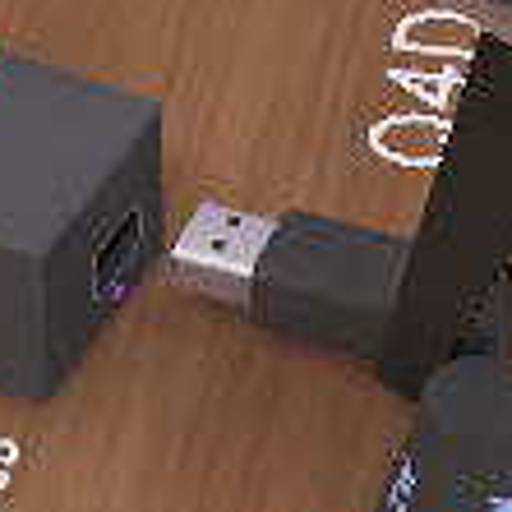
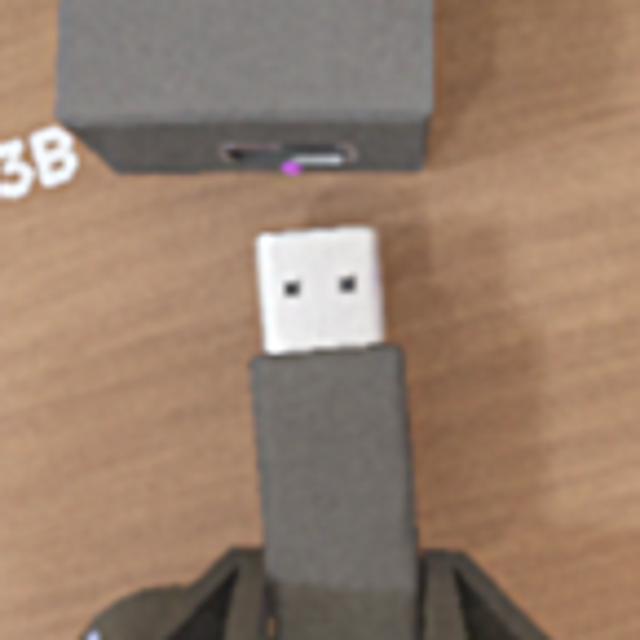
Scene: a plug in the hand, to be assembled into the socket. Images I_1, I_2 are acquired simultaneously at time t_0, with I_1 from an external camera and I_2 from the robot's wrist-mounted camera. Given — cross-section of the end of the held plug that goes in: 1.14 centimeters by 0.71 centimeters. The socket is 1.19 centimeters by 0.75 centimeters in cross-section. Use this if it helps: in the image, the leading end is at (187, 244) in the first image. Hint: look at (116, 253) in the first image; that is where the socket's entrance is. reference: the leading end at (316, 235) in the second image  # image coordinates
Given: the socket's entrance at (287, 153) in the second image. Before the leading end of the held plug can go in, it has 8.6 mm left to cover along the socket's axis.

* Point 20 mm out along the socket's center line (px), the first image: (256, 301)
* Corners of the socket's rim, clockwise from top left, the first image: (137, 203), (138, 247), (94, 303), (93, 259)
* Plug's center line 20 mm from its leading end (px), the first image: (335, 284)
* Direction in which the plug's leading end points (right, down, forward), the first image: [-0.92, -0.26, 0.28]
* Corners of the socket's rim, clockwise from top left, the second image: (221, 146), (348, 145), (351, 161), (231, 161)
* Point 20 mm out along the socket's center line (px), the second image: (285, 355)
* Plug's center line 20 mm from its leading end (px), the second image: (333, 444)
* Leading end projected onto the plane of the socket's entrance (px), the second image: (317, 147)
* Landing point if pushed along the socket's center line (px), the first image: (126, 223)
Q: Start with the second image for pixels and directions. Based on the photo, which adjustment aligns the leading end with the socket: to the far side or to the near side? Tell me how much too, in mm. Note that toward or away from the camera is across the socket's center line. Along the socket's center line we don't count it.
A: 2.9 mm to the far side
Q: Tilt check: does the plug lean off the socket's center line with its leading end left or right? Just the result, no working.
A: Left
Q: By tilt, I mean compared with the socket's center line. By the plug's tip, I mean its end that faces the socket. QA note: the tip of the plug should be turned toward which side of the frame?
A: Right
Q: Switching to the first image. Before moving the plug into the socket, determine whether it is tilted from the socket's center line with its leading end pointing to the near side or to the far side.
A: Near side
